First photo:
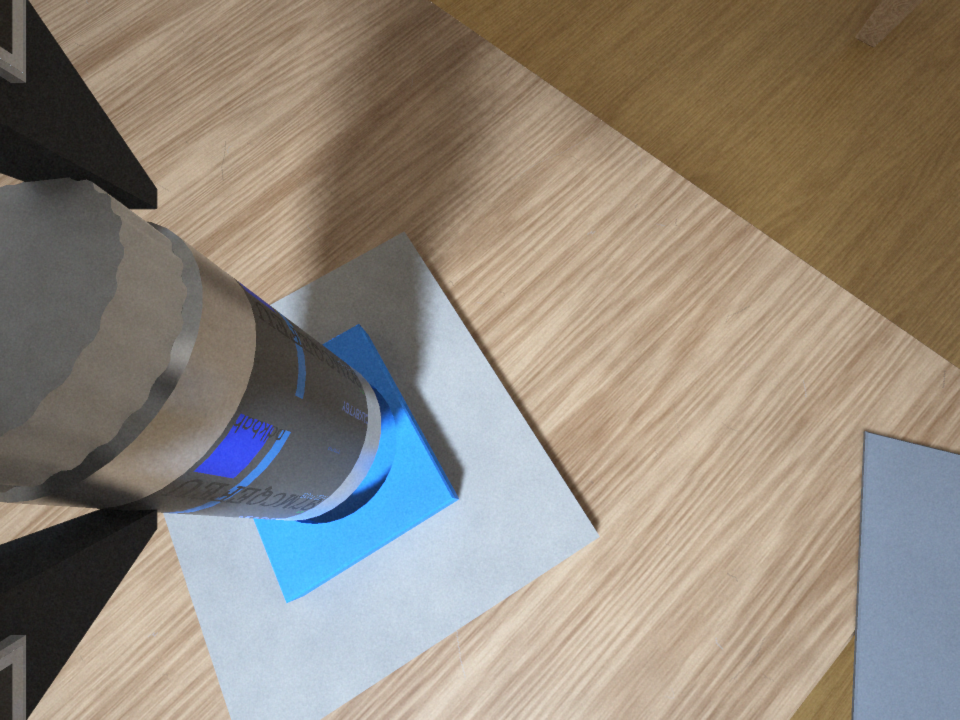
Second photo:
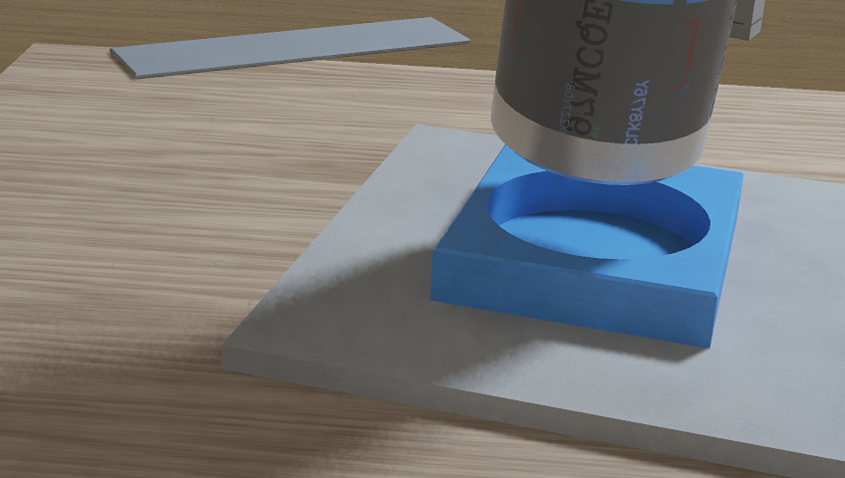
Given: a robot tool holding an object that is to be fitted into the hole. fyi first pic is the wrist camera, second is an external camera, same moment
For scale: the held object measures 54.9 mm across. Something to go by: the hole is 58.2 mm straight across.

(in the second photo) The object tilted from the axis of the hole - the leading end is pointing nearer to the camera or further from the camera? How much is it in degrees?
7 degrees further
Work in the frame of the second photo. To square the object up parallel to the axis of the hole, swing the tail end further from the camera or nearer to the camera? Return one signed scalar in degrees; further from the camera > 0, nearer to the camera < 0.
7
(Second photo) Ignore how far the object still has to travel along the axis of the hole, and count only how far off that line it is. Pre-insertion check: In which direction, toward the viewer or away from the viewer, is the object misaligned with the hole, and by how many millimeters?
Away from the viewer, 2.1 mm
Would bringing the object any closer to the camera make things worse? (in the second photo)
No
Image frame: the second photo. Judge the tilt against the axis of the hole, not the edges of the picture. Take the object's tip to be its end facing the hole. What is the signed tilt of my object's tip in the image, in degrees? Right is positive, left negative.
-4°
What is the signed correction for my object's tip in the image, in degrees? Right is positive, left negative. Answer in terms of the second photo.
4°
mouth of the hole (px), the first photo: (322, 443)
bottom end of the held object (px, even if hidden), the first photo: (308, 436)
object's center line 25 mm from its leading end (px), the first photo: (262, 418)
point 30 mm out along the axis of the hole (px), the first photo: (285, 431)
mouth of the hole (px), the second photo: (597, 211)
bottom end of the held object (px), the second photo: (595, 134)
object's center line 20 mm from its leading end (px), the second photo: (608, 64)
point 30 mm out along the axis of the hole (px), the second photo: (609, 102)
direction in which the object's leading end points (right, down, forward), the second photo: [-0.09, 0.84, 0.53]
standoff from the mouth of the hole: 20.2 mm
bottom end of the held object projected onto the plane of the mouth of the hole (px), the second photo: (588, 207)
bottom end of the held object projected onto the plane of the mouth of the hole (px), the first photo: (330, 443)
